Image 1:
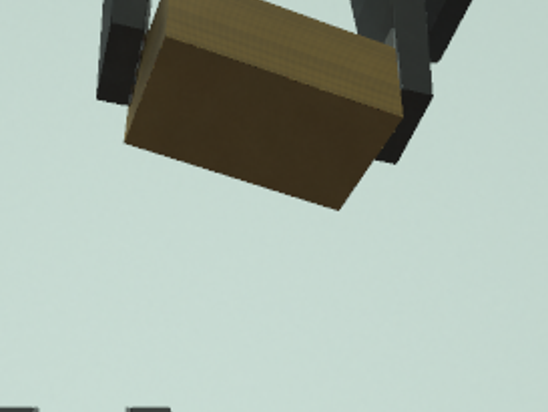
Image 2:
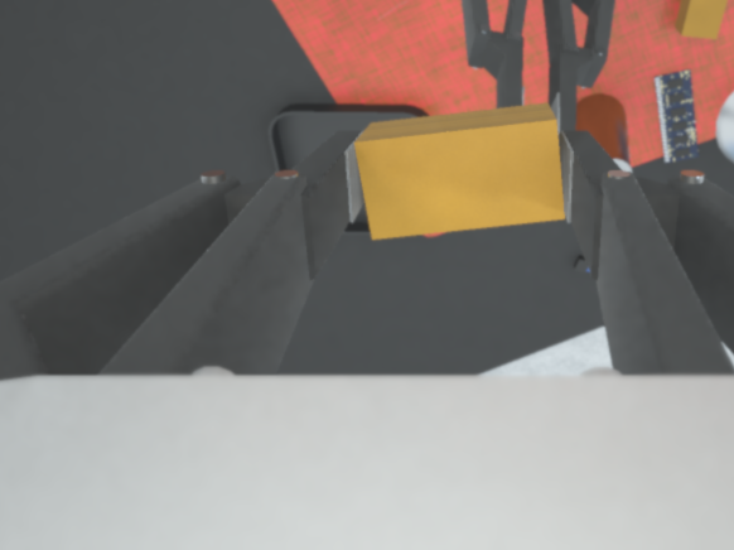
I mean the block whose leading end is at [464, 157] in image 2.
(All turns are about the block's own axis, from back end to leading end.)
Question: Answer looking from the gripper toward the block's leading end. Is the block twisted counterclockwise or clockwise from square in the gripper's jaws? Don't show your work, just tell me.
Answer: Counterclockwise
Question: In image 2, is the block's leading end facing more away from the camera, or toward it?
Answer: Away
